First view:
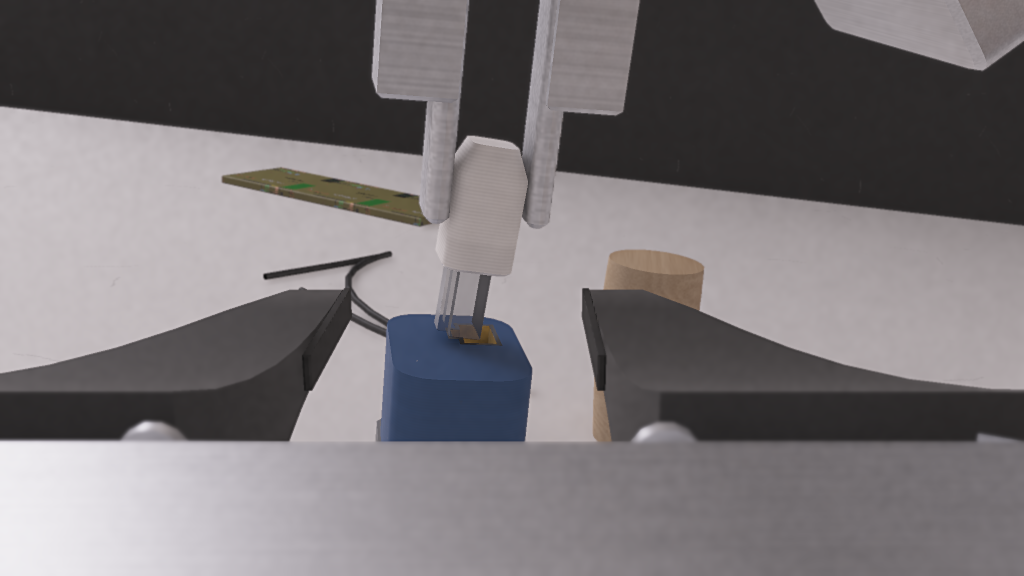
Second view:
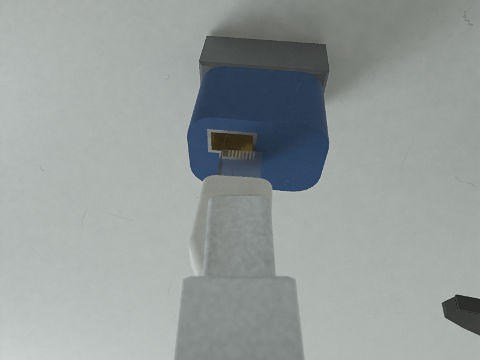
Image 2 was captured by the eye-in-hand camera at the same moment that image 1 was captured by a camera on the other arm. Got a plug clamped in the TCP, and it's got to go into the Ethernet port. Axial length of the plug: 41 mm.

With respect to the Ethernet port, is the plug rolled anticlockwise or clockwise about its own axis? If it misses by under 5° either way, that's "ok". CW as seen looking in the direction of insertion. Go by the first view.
ok
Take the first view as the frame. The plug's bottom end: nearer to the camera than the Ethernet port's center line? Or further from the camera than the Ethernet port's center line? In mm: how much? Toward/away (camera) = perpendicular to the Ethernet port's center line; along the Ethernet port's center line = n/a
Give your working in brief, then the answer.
The first view: tip at x=460, y=329, Ethernet port at x=477, y=334
The second view: tip at x=241, y=158, Ethernet port at x=231, y=142
Let g be the gap along the axis, d the offset away from the first view's camera, and s the offset to the right in the first view
s ≈ -3.7 mm
In the first view it looks 0.6 mm out along the axis: 0.95 g + 0.32 d = 0.6
In the second view it looks 3.6 mm across the axis (right is positive): -1.0 d + 0.05 s = 3.6
Solving: g = 1.9 mm, d = -3.8 mm
Answer: 3.8 mm nearer
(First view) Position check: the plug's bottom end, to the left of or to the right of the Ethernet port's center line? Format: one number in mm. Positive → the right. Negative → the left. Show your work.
Tip at x=460, y=329, Ethernet port at x=477, y=334
Gap along the axis ≈ 1.9 mm
Pushed straight in, it lands at x=459, y=338
Its miss has a component of 17.0 px to the left
Scale that way ≈ 4.6 px/mm
Offset = 17.0 / 4.6 = 3.7 mm
Answer: -3.7
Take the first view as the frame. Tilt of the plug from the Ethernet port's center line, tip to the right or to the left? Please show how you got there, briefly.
Tip at x=460, y=329
30 mm back along its center line: x=484, y=194
If it were straight, that would be at x=472, y=192
The difference has a component of 12.3 px to the right
At about 4.83 px/mm, that's 12.3 / 4.83 = 2.5 mm
Its back end leans asin(2.5 / 30) = 5° that way, so its tip points to the left
Answer: left
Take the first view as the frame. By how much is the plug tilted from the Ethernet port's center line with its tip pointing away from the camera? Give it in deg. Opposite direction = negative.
-1
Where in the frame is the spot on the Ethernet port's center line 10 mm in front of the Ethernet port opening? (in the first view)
x=481, y=290
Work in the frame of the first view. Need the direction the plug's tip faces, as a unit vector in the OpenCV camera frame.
[-0.18, 0.95, 0.26]
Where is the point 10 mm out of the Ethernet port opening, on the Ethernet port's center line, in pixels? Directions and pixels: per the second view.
x=228, y=167
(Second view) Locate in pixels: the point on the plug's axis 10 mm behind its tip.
x=238, y=182
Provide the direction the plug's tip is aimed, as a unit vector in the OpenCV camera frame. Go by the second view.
[0.08, -0.68, 0.73]
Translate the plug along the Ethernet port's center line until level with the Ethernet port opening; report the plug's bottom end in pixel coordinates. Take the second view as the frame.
x=242, y=154
